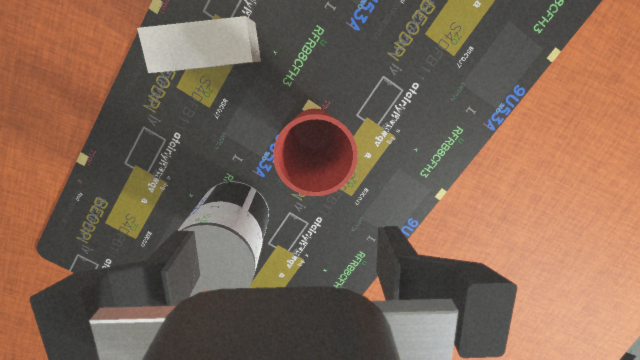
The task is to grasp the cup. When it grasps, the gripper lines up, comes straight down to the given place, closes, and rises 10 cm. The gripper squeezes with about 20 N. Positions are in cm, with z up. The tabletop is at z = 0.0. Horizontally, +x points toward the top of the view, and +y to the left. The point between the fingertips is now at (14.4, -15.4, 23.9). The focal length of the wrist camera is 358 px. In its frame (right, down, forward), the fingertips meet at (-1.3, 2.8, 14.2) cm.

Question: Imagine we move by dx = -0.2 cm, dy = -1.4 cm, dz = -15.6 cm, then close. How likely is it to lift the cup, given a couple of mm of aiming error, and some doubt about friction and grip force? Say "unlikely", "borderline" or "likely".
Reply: likely

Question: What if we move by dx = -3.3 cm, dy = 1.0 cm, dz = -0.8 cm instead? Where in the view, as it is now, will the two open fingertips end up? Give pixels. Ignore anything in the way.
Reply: (188, 309) and (347, 305)

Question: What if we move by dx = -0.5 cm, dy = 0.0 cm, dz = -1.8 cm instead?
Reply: (210, 241) and (369, 238)

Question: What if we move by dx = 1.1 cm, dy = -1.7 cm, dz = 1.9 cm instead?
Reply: (229, 252) and (438, 247)

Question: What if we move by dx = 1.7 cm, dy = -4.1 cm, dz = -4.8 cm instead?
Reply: (303, 175) and (441, 172)
